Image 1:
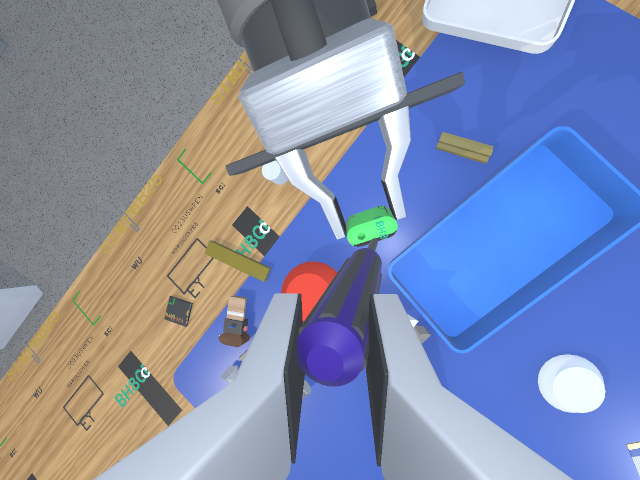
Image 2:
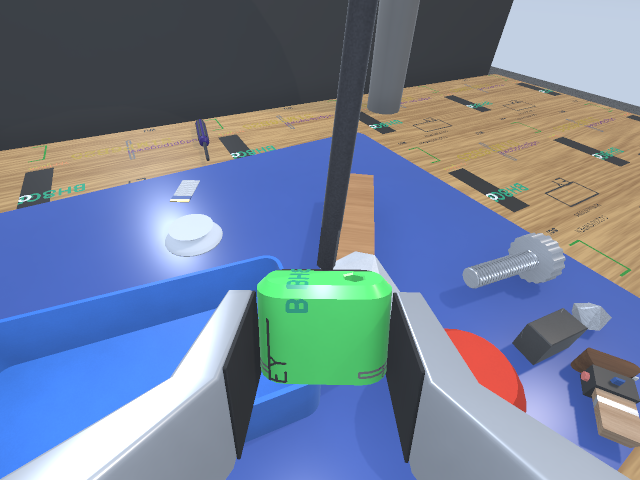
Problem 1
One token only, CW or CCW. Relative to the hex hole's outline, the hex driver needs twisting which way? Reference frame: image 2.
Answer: CCW
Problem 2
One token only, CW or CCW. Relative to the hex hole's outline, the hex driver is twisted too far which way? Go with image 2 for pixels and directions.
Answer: CW
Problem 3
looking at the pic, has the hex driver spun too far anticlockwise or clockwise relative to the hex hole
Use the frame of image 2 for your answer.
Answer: clockwise
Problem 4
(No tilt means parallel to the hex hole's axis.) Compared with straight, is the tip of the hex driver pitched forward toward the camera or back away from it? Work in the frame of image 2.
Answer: The tip is pitched back away from the camera.
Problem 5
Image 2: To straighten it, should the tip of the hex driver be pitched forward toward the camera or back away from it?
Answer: The tip should be pitched forward toward the camera.
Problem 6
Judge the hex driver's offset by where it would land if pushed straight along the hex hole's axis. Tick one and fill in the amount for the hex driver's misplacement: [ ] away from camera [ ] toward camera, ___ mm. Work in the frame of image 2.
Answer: Away from camera, 4 mm
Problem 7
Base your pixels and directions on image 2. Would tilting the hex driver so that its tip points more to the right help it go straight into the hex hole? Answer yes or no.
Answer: yes
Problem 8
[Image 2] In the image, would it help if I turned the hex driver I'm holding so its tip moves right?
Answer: Yes
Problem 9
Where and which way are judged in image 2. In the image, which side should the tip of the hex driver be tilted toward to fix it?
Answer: Right
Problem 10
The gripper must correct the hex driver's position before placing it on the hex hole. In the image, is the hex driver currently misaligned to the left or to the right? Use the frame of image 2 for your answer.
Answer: To the left
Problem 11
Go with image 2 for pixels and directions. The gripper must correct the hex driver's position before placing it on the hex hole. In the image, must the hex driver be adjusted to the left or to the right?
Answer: To the right
